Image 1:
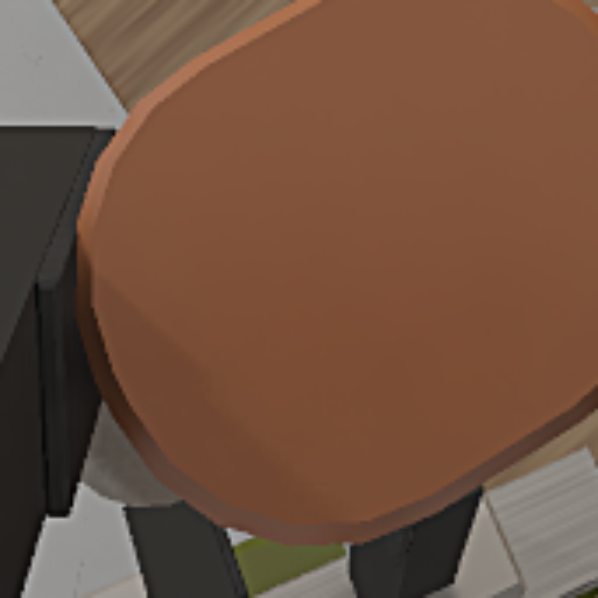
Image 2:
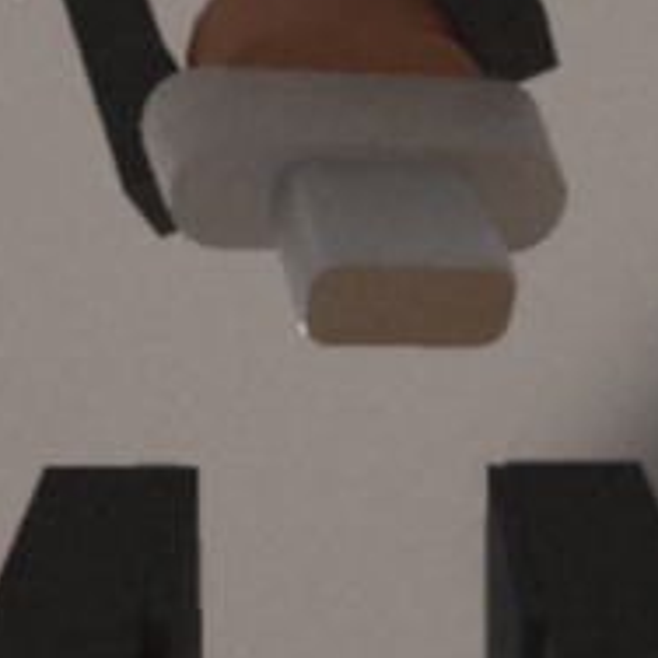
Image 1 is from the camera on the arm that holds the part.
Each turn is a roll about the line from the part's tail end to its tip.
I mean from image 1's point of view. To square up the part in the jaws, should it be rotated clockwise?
yes

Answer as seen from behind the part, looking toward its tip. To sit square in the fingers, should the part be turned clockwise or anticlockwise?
clockwise

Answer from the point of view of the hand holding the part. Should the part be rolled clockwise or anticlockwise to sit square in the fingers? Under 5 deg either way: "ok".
clockwise

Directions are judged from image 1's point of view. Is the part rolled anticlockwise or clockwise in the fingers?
anticlockwise
